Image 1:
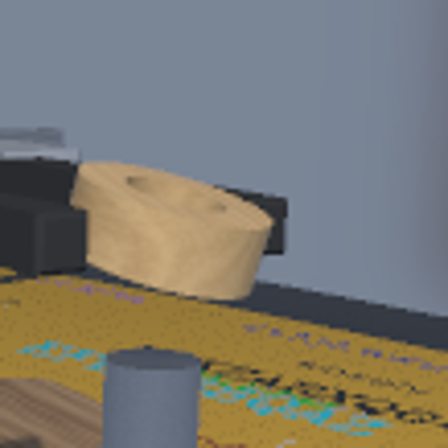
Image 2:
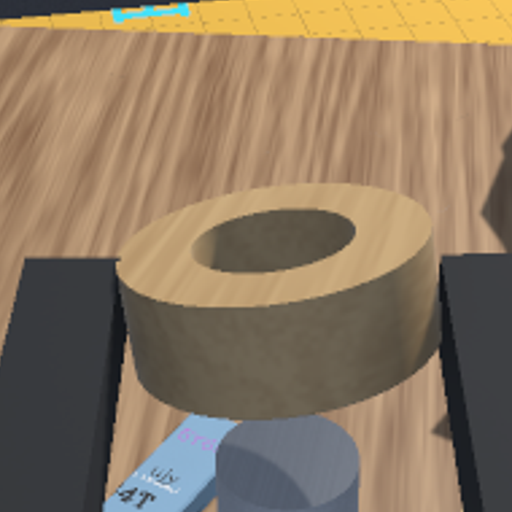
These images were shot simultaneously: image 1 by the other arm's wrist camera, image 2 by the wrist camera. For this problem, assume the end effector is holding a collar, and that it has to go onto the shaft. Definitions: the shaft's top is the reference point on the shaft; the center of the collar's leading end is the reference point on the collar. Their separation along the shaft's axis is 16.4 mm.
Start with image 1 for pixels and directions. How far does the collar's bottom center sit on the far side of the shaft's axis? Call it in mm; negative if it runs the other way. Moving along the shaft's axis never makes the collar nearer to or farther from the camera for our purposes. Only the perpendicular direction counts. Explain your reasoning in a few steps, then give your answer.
Image 1: bottom at (156, 263), shaft at (153, 358)
Image 2: bottom at (288, 344), shaft at (287, 458)
Let g be the gap along the axis, d the offset away from image 1's camera, and s the offset to the right in image 1
s ≈ -0.1 mm
In image 1 it looks 16.0 mm out along the axis: 0.97 g + 0.23 d = 16.0
In image 2 it looks 12.0 mm out along the axis: 0.73 g - 0.53 d + 0.43 s = 12.0
Solving: g = 16.5 mm, d = 0.0 mm
Final answer: 0.0
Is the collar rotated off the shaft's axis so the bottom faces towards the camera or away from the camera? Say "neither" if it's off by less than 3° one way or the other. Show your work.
If it were straight, the collar would be seen about 81° from end-on
It's seen about 76° from end-on
Its tail end leans 81 - 76 = 5° towards the camera, so its bottom points away from the camera
Final answer: Away
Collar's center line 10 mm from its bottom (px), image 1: (172, 206)
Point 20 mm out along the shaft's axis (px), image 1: (157, 241)
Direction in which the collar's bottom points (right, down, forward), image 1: [-0.26, 0.87, 0.41]
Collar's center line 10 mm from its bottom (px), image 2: (275, 259)
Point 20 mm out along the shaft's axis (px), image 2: (286, 317)
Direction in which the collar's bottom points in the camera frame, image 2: [0.13, 0.92, 0.37]
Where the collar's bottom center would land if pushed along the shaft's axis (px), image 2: (288, 458)
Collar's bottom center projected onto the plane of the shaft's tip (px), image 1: (152, 358)
